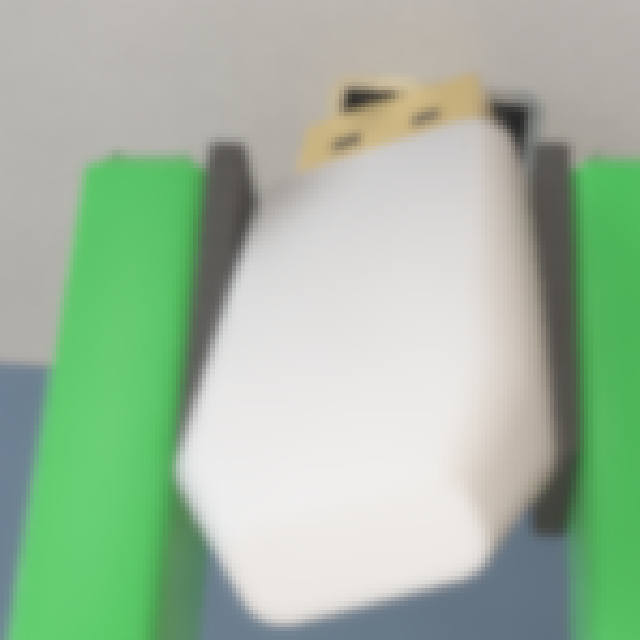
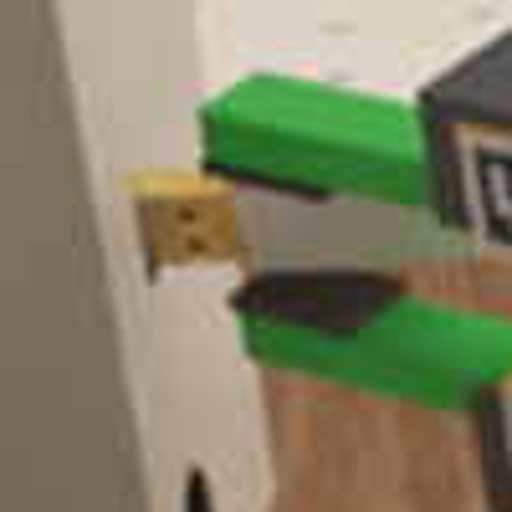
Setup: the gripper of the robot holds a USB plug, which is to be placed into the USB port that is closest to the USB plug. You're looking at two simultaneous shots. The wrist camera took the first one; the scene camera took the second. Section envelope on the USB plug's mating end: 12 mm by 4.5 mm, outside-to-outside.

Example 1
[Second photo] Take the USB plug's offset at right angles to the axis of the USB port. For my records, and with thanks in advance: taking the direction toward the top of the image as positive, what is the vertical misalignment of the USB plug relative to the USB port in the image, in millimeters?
+2.0 mm

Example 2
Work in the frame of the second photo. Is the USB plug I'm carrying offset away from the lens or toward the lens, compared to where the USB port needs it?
It's offset toward the lens.

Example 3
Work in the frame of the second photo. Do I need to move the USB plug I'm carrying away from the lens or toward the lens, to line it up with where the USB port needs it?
I need to move it away from the lens.

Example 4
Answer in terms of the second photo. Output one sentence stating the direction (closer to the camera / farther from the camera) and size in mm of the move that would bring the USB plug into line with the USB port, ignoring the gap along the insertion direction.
Move it 0.7 mm farther from the camera.
